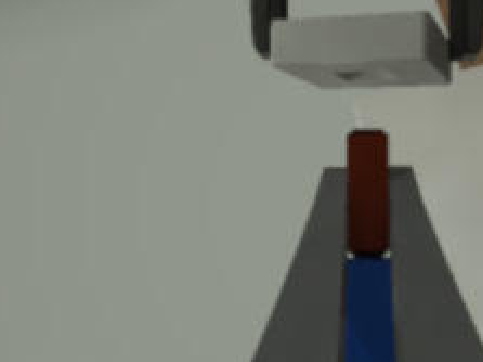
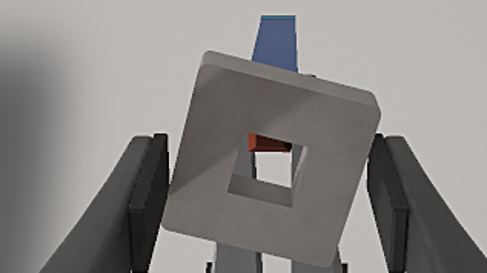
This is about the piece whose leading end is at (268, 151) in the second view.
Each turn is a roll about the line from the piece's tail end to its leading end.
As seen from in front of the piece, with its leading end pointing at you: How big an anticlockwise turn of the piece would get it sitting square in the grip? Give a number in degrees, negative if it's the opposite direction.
-15
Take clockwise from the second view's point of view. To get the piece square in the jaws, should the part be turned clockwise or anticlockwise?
anticlockwise
